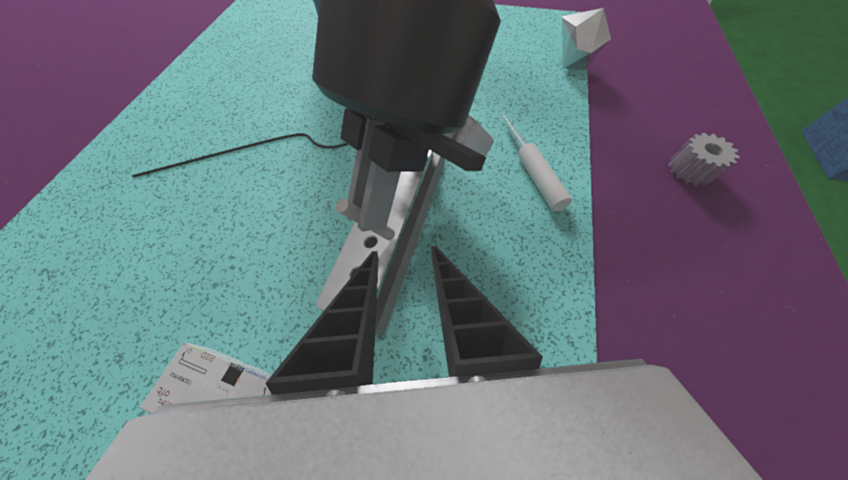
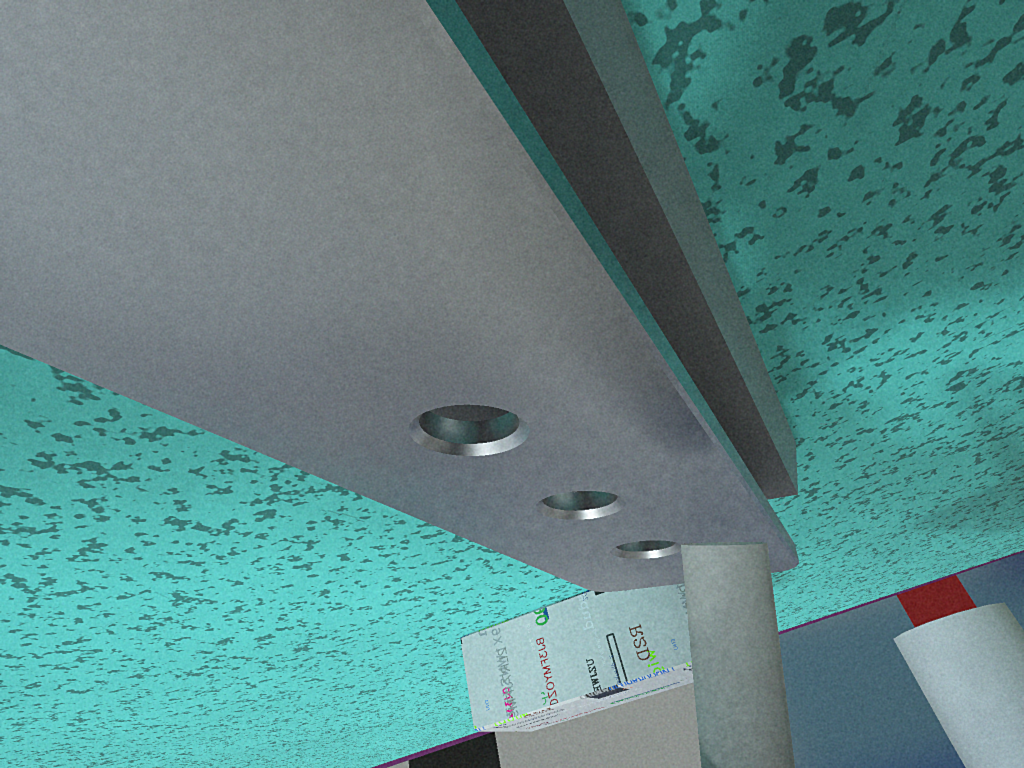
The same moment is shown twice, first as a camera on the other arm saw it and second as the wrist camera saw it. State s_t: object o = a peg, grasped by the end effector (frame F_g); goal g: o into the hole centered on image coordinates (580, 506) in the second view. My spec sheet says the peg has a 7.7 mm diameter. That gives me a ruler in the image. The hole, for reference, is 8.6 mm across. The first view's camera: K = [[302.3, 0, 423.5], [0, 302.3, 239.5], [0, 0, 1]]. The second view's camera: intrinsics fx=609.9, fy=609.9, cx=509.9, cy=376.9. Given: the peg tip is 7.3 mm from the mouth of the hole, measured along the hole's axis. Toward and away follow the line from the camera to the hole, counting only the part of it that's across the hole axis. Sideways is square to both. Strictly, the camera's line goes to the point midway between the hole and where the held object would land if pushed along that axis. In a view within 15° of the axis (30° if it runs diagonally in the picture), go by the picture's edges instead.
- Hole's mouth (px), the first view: (370, 241)
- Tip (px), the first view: (389, 234)
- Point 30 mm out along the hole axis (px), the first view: (351, 215)
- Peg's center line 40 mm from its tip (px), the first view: (350, 210)
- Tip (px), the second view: (723, 543)
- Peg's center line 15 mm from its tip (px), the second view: (742, 720)
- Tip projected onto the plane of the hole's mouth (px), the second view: (709, 470)
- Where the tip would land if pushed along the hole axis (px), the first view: (393, 240)
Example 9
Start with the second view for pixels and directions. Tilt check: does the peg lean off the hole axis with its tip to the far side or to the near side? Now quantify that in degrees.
Near side, 16 degrees
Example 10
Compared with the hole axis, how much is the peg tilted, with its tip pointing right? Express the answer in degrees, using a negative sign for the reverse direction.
3
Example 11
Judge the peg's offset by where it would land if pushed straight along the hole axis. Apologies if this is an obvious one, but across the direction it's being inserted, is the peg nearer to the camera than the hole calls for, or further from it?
nearer
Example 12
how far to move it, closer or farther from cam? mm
farther, 8 mm
